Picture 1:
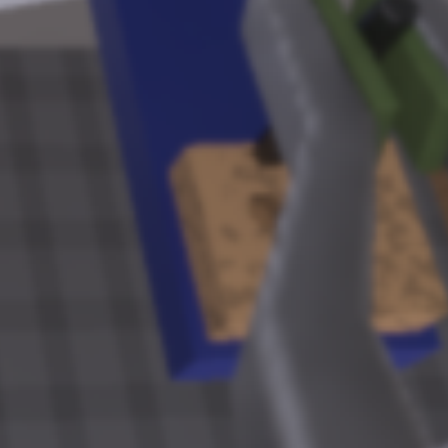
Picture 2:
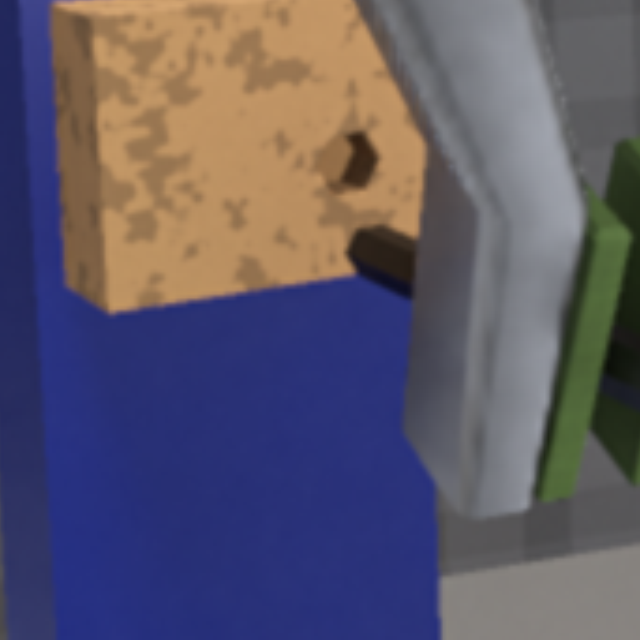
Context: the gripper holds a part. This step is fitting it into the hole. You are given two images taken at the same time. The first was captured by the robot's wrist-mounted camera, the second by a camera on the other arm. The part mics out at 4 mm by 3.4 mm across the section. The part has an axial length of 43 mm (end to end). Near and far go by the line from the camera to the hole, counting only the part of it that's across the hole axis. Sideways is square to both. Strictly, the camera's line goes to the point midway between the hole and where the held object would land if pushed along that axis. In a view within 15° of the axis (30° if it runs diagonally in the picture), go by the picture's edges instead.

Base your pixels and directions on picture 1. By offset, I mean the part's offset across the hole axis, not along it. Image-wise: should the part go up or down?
Down

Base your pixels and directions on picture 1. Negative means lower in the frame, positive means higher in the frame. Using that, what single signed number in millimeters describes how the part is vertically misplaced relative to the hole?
+5.5 mm

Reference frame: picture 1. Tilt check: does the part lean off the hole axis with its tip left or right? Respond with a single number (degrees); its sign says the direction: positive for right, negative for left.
0
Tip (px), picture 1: [266, 155]
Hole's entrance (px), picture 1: [268, 209]
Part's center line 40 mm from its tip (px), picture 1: [389, 18]
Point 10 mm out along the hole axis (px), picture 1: [294, 183]
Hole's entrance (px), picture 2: [348, 164]
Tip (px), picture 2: [369, 249]
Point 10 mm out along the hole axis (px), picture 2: [408, 187]
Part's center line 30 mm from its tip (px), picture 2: [574, 342]
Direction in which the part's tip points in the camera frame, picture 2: [-0.51, -0.09, 0.86]
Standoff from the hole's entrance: 0.0035 m
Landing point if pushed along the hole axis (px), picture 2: [349, 240]
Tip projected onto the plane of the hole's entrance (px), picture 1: [257, 164]
